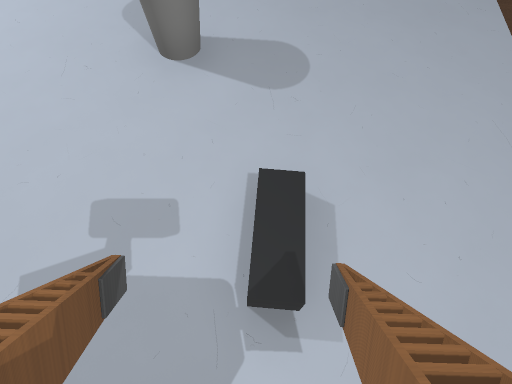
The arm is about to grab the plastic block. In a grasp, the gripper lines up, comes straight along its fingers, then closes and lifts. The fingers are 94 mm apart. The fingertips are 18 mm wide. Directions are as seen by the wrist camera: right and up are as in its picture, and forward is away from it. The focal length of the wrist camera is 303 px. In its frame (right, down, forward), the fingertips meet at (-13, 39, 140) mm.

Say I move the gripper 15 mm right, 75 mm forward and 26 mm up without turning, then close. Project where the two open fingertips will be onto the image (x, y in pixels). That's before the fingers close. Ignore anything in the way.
(193, 207) and (325, 212)

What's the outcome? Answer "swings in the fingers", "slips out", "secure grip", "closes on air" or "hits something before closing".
secure grip

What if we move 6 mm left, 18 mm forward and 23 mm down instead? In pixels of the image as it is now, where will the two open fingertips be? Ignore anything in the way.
(129, 308) and (309, 314)

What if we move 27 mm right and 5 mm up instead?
(184, 261) and (387, 269)

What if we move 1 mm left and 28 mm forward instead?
(146, 259) and (316, 265)

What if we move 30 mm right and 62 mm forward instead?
(210, 247) and (351, 253)
